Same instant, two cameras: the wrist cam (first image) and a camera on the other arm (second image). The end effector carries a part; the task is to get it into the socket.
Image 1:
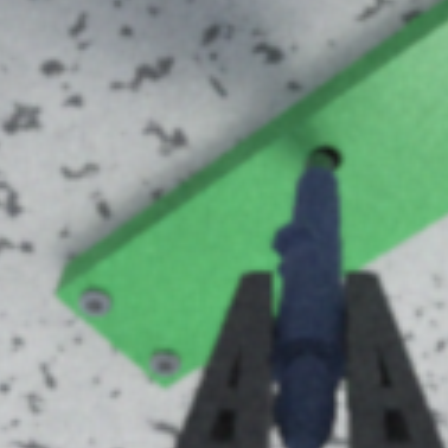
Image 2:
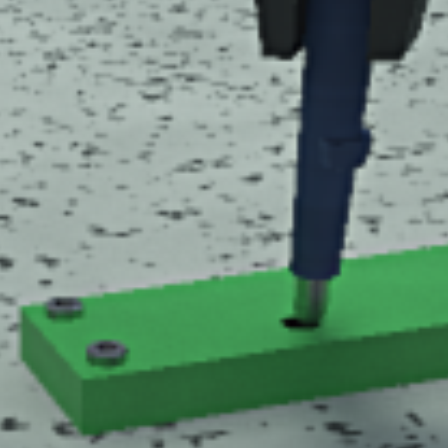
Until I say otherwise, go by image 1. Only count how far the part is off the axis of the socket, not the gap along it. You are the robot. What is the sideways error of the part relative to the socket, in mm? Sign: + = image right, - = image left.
-1 mm
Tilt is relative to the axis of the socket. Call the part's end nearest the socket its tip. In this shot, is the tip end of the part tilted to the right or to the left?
It's tilted to the right.
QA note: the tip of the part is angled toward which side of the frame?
Right
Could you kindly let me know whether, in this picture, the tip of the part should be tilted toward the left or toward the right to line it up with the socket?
The tip should be tilted toward the left.
